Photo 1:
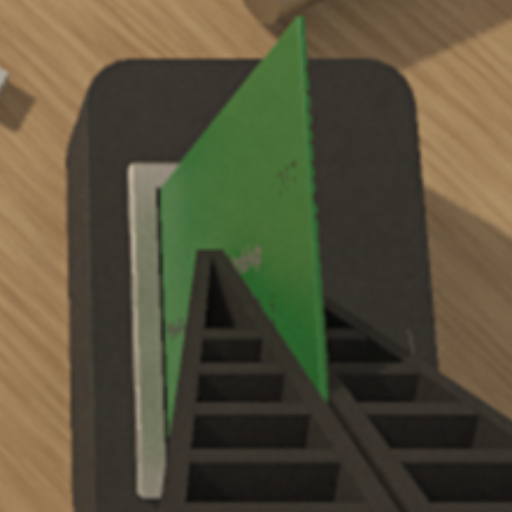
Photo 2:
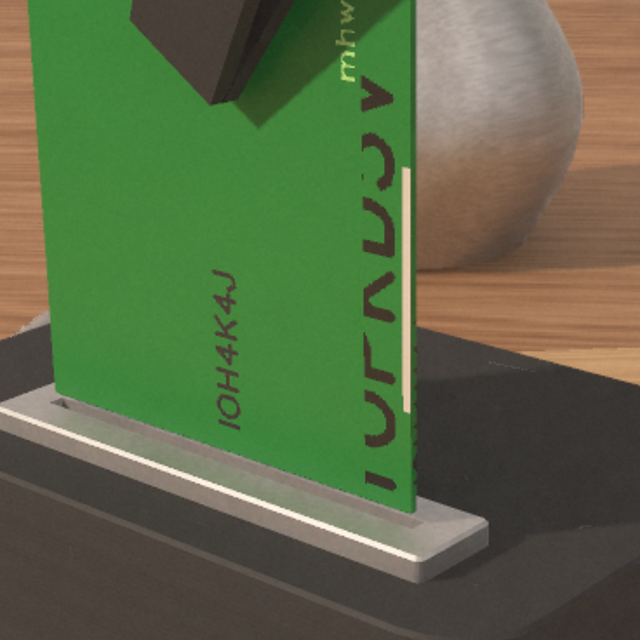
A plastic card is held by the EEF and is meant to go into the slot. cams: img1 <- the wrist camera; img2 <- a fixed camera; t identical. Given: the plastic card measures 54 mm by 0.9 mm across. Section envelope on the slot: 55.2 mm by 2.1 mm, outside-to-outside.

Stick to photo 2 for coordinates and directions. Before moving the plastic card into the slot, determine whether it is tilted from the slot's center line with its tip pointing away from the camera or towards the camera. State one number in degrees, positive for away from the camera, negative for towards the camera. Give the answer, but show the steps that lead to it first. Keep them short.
Tip at [222, 448]
30 mm back along its center line: [211, 184]
If it were straight, that would be at [211, 184]
The difference has a component of 0.0 px away from the camera
At about 2.51 px/mm, that's 0.0 / 2.51 = 0.0 mm
Its back end leans asin(0.0 / 30) = 0° that way
Answer: 0
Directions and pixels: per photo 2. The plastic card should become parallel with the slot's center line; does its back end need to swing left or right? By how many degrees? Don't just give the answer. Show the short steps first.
Tip at [222, 448]
30 mm back along its center line: [211, 184]
If it were straight, that would be at [211, 184]
The difference has a component of 0.1 px right
At about 9.58 px/mm, that's 0.1 / 9.58 = 0.0 mm
Its back end leans asin(0.0 / 30) = 0° that way
Answer: 0°
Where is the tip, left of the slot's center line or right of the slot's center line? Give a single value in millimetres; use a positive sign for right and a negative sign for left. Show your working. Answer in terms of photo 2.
Tip at [222, 448], slot at [222, 457]
Gap along the axis ≈ 1.1 mm
Pushed straight in, it lands at [222, 457]
Its miss has a component of 0.1 px left
Scale that way ≈ 9.09 px/mm
Offset = 0.1 / 9.09 = 0.0 mm
Answer: 0.0
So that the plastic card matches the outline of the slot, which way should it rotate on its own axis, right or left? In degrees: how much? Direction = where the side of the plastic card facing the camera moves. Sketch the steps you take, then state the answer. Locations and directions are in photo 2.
Across its tip, its midline runs from [66, 395] to [403, 510]
Matched to the slot, that would run from [66, 395] to [403, 510]
So it's rolled about 0°
Answer: 0°
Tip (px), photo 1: [166, 324]
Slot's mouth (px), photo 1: [165, 325]
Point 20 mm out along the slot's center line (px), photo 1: [187, 313]
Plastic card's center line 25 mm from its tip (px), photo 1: [195, 309]
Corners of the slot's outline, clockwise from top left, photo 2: [51, 403], [64, 398], [422, 521], [409, 528]
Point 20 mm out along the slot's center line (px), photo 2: [215, 285]
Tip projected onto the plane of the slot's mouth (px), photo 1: [165, 325]
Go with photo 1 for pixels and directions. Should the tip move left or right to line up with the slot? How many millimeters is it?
0.0 mm
